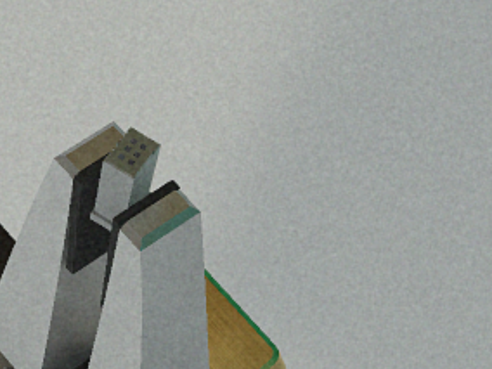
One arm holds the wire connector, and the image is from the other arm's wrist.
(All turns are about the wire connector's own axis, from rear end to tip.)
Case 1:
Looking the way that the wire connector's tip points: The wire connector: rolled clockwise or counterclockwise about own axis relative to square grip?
Clockwise
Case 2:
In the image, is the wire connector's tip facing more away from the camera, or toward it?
Toward
